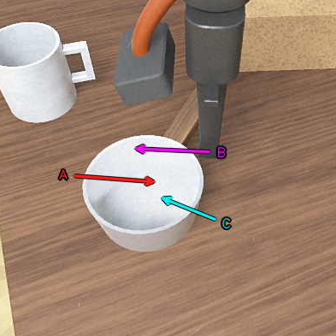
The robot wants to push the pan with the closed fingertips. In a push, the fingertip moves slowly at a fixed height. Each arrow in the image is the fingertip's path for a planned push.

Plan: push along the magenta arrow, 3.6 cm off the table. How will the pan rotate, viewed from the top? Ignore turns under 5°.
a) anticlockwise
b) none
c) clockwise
a
